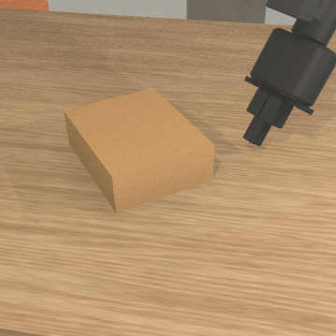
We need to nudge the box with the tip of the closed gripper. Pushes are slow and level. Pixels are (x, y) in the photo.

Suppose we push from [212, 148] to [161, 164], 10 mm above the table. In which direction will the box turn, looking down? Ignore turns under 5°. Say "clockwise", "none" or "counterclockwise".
clockwise
